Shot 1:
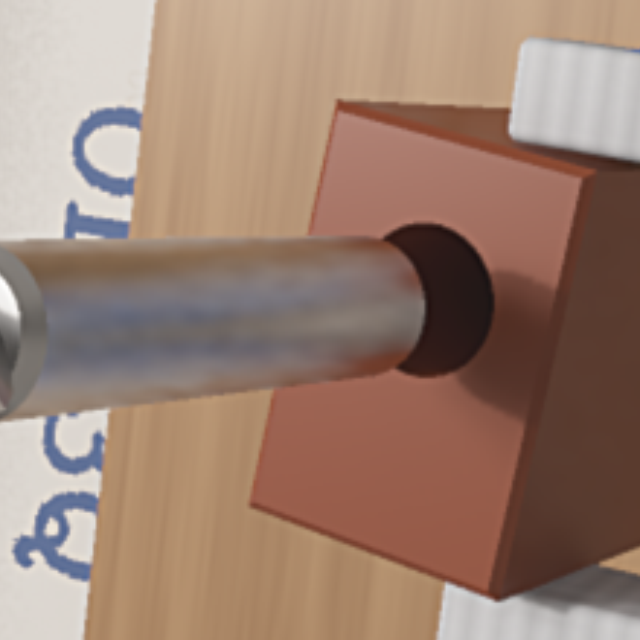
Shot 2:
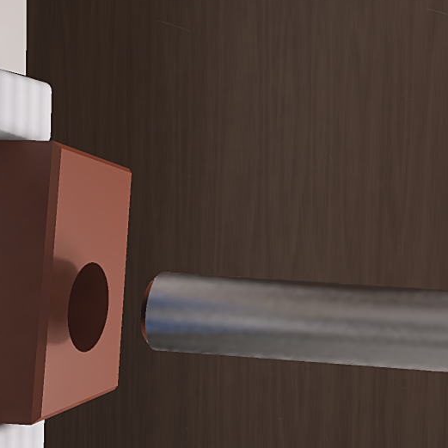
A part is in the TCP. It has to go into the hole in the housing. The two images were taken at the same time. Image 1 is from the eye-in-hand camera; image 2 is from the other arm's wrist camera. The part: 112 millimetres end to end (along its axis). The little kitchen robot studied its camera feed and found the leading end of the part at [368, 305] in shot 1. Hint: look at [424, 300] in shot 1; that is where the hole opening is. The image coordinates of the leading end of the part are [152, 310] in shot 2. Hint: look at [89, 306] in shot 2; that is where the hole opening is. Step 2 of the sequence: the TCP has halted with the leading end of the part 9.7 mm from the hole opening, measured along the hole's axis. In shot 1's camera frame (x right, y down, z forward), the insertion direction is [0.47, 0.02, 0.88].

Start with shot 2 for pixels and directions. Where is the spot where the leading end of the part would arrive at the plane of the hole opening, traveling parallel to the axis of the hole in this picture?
[89, 307]
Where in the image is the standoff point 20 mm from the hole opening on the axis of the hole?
[221, 312]
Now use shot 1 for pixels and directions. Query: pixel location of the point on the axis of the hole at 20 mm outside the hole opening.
[302, 313]
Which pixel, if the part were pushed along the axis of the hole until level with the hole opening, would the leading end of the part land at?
[425, 299]
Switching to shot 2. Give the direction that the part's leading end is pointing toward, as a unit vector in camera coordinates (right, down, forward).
[-0.99, -0.05, 0.11]
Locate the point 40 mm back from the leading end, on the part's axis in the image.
[428, 328]
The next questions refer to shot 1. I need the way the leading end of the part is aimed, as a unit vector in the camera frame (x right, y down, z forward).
[0.47, 0.04, 0.88]
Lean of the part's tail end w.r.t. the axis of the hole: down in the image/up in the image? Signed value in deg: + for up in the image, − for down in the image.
1
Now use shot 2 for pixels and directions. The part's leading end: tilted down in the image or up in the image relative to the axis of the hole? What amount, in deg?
up, 1°
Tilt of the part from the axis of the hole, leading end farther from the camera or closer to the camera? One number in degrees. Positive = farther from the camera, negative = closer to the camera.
0
